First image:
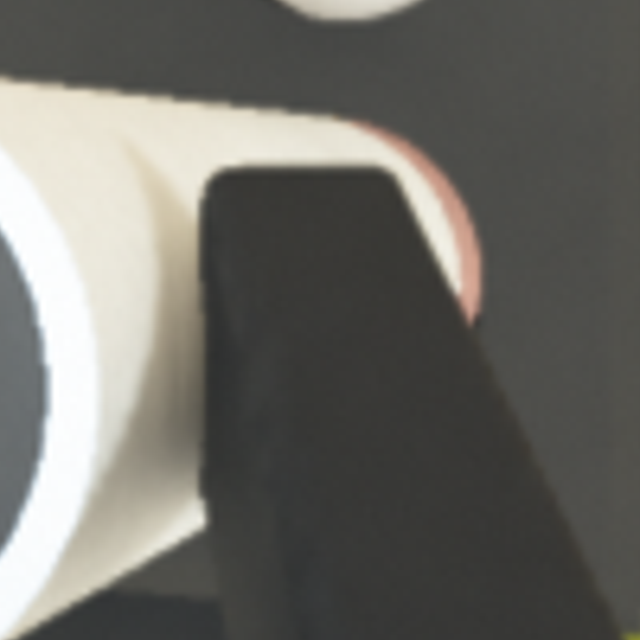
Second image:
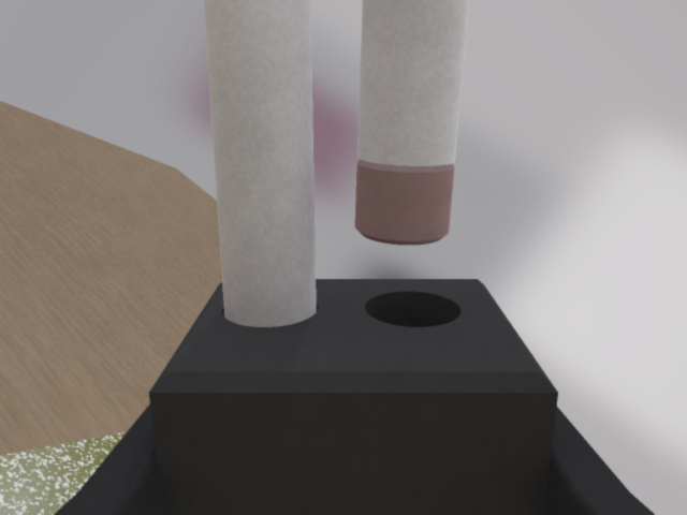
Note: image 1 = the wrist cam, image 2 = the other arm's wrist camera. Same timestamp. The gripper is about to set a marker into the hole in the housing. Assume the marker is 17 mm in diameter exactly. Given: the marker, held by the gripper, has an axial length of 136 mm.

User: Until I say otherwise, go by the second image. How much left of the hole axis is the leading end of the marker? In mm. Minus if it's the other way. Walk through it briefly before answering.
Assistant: Leading end at [401, 233], hole at [412, 307]
Gap along the axis ≈ 14.0 mm
Pushed straight in, it lands at [399, 305]
Its miss has a component of 13.4 px left
Scale that way ≈ 5.36 px/mm
Offset = 13.4 / 5.36 = 2.5 mm
So: 2.5
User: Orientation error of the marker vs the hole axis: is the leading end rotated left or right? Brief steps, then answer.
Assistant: Leading end at [401, 233]
30 mm back along its center line: [411, 58]
If it were straight, that would be at [406, 58]
The difference has a component of 5.8 px right
At about 6.06 px/mm, that's 5.8 / 6.06 = 1.0 mm
Its back end leans asin(1.0 / 30) = 2° that way, so its leading end points left
So: Left
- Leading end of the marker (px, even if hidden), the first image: [332, 268]
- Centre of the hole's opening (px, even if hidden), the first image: [332, 307]
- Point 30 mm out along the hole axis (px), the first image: [274, 312]
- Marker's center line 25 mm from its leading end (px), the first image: [269, 281]
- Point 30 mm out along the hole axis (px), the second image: [418, 144]
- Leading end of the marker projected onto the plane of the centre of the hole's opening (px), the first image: [355, 269]
